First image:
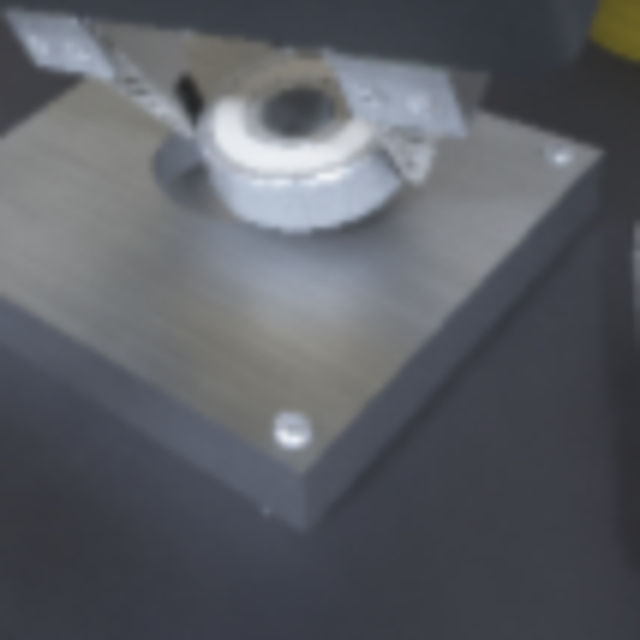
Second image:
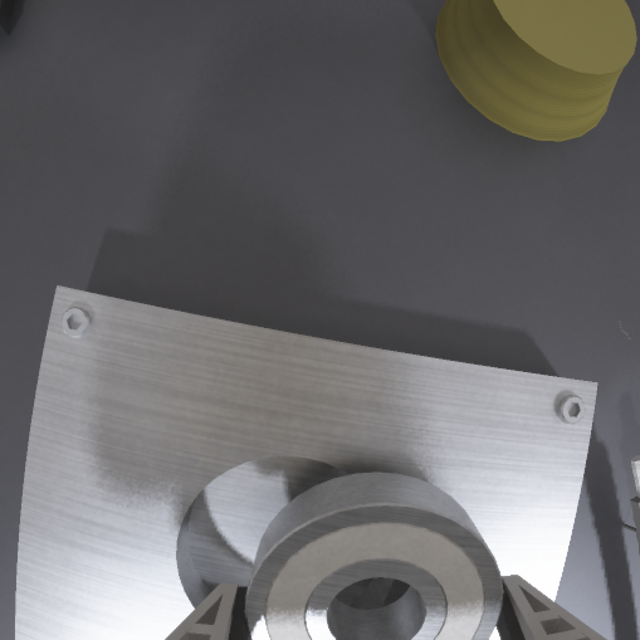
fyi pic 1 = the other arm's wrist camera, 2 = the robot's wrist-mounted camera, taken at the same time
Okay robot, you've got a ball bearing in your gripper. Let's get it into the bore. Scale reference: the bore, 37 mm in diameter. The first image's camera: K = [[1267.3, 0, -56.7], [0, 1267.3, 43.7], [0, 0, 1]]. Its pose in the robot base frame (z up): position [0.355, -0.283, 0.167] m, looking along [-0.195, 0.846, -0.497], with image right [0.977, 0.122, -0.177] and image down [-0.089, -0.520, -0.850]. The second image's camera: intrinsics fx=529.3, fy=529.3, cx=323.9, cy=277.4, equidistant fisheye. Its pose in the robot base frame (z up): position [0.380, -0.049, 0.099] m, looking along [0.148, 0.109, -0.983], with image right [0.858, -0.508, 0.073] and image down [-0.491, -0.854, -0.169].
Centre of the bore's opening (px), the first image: (247, 161)
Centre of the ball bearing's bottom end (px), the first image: (308, 157)
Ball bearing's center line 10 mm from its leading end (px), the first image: (298, 118)
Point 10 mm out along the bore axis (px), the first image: (244, 119)
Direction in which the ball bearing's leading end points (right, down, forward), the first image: [0.33, 0.77, 0.55]
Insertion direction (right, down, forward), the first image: [0.18, 0.85, 0.50]
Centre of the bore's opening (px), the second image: (286, 562)
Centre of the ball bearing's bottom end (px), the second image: (370, 575)
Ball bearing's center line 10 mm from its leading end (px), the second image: (375, 610)
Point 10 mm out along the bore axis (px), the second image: (286, 585)
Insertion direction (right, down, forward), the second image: [-0.07, 0.17, 0.98]
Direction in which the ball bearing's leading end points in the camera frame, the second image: [0.00, 0.01, 1.00]
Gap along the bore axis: 5.3 mm
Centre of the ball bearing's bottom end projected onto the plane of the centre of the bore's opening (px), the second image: (365, 564)
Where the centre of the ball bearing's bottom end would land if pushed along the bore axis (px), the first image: (309, 180)

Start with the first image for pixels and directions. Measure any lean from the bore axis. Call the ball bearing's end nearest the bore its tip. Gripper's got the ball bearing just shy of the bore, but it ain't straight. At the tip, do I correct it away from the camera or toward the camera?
Toward

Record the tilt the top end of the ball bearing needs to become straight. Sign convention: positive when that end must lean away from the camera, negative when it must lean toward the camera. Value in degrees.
7°

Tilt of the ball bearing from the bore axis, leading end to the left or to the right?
Right

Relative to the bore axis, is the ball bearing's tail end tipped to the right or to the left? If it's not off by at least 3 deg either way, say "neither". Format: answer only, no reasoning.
Left

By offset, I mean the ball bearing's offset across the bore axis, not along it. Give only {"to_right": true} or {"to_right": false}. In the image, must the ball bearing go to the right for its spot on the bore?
{"to_right": false}

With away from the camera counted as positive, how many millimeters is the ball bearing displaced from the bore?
-6.6 mm

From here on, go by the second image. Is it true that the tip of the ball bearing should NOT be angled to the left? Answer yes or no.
no

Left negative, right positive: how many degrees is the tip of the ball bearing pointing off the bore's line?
6°
